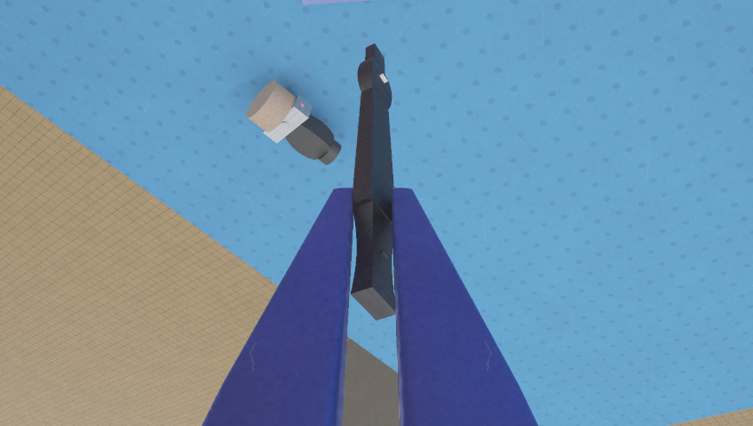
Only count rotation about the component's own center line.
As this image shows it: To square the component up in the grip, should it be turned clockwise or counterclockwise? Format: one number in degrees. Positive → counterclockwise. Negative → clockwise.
-29
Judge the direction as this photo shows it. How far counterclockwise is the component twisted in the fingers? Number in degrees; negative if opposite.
29
